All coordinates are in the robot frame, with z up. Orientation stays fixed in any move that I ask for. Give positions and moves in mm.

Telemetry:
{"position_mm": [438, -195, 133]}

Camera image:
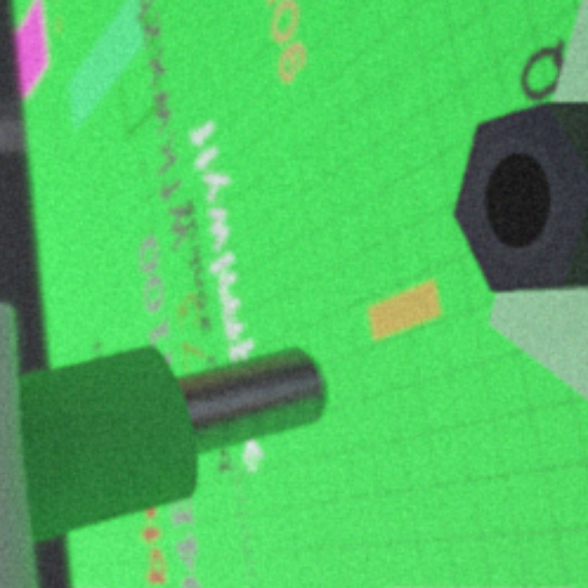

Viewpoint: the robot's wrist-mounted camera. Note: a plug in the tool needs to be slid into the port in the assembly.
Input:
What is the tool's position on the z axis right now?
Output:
133 mm
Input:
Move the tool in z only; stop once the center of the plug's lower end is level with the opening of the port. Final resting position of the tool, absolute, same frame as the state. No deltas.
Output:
[438, -195, 124]
